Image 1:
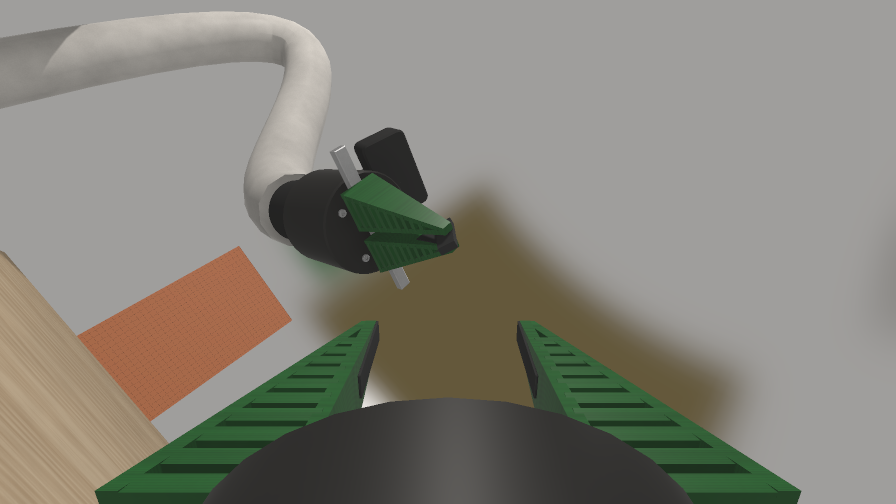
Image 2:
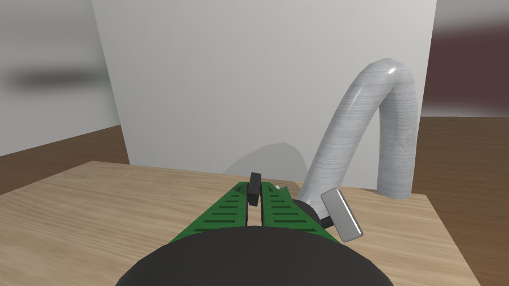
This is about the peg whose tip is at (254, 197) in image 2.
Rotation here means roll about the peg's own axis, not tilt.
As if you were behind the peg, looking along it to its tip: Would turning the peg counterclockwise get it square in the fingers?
Yes
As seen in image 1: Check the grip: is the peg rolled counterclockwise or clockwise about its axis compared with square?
Counterclockwise
